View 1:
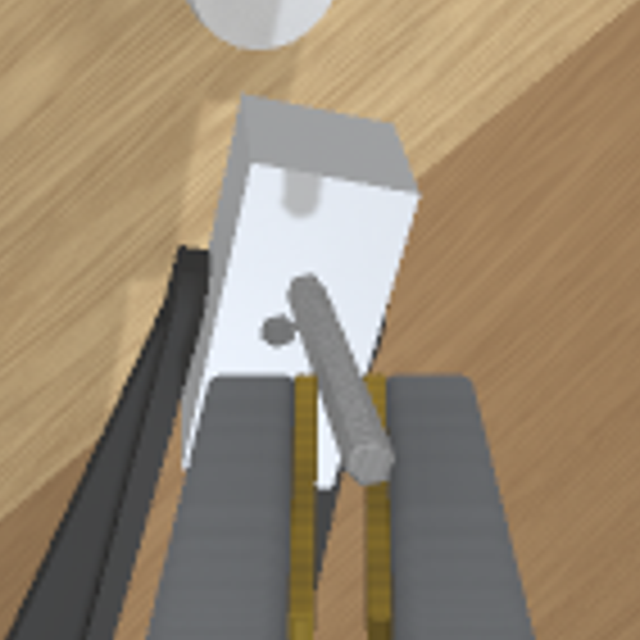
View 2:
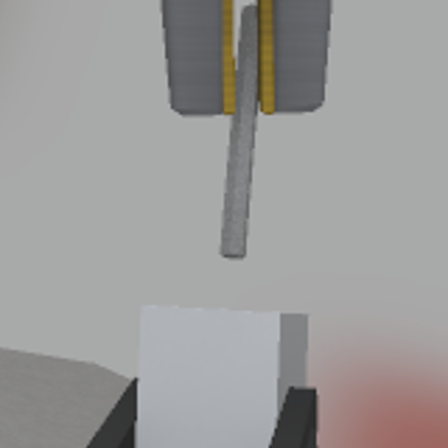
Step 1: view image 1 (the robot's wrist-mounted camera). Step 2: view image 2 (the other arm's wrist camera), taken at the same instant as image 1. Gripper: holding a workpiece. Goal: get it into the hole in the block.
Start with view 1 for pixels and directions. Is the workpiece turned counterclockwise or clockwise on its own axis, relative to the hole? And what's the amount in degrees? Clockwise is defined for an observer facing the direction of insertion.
Unclear from this view: somewhere between 15° clockwise and 19° counterclockwise. I'd look again from closer, or from another side.
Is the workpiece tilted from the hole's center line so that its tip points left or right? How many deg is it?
left, 3°
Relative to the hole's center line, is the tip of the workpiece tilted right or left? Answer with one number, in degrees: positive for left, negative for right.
3
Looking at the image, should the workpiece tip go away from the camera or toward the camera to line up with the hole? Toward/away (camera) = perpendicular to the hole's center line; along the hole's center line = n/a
away
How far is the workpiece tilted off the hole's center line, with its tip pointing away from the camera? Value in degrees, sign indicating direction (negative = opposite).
8
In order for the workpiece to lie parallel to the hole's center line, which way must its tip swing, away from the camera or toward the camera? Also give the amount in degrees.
toward, 8°
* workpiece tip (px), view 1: (305, 290)
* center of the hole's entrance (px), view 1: (278, 331)
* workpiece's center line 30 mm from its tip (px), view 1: (363, 445)
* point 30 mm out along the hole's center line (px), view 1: (308, 536)
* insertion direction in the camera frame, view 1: [-0.11, -0.58, 0.81]
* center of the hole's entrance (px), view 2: (219, 309)
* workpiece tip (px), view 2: (232, 256)
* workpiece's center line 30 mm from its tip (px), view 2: (252, 29)
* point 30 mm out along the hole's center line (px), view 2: (233, 58)
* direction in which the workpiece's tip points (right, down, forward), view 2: [-0.03, 0.94, -0.33]
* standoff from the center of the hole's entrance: 7 mm
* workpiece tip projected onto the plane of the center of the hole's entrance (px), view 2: (230, 310)
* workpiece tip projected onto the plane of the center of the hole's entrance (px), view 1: (298, 254)
